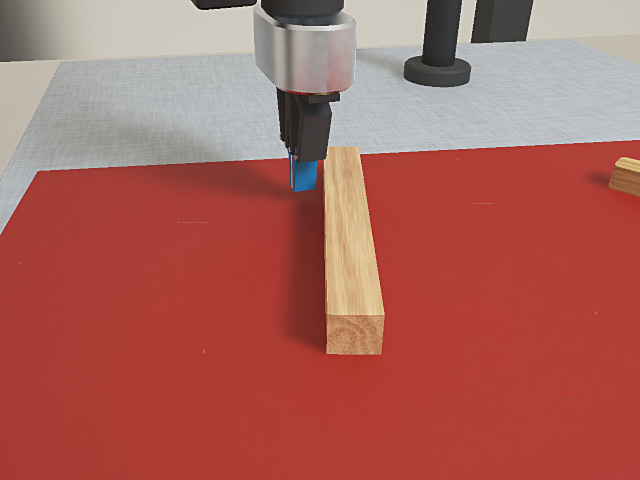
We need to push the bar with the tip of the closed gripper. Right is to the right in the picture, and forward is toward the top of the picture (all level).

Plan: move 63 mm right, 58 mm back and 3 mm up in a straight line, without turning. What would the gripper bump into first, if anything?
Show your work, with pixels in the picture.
Path of the gripper's tip: (302, 186) to (386, 219)
Height above the table: 13 mm to 15 mm
After 7 mm, a finger hits the bar at (327, 158).
Answer: The bar
